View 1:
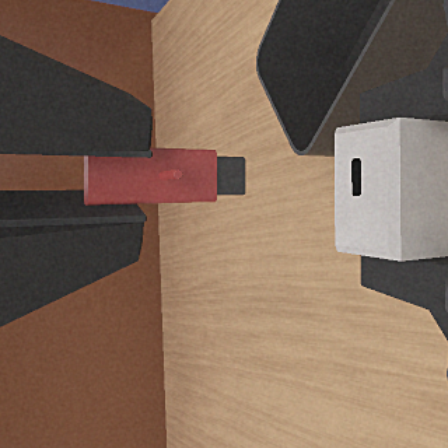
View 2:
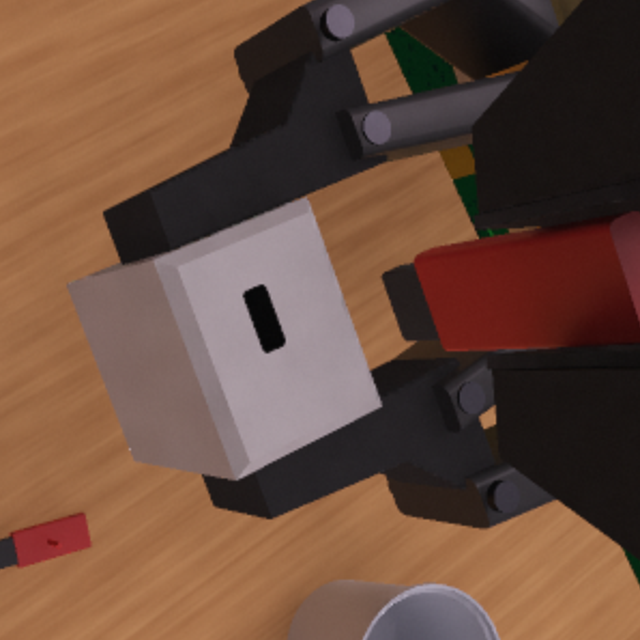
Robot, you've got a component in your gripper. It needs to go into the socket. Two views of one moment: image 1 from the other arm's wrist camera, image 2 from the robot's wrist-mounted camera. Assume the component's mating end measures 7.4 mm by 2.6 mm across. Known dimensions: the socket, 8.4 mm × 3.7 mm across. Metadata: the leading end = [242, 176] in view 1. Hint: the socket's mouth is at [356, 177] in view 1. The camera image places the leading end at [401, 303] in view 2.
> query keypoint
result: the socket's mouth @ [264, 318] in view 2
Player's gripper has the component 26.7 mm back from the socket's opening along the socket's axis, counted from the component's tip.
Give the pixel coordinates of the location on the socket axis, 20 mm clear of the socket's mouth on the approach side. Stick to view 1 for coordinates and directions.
[274, 176]

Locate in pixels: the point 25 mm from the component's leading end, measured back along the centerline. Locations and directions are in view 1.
[102, 175]

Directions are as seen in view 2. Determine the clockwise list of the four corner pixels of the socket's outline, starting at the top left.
[241, 292], [264, 282], [287, 344], [264, 355]

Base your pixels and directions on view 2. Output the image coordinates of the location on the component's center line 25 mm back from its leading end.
[615, 280]

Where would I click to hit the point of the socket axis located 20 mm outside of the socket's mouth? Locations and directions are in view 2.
[362, 307]

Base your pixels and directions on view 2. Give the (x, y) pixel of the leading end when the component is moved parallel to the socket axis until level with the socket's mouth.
[262, 319]

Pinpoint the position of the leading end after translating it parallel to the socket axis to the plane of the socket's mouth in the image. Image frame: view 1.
[355, 177]

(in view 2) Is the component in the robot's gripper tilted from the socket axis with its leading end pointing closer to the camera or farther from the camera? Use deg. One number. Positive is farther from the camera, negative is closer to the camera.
0

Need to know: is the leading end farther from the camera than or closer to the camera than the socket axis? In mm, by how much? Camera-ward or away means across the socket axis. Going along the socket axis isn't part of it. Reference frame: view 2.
Closer, 0.3 mm

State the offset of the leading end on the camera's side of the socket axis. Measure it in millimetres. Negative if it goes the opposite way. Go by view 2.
0.3

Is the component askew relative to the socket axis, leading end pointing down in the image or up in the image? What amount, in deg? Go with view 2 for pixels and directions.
0°

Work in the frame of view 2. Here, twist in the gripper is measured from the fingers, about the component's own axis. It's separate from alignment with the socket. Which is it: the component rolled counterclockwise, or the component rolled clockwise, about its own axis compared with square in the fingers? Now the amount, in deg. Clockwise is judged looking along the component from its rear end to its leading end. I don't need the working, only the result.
Counterclockwise, 18°

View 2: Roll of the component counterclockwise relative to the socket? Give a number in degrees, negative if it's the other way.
0

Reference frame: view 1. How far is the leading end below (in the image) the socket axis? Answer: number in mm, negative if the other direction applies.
0.0

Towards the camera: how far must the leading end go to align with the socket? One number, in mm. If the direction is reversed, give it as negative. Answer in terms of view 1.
0.3
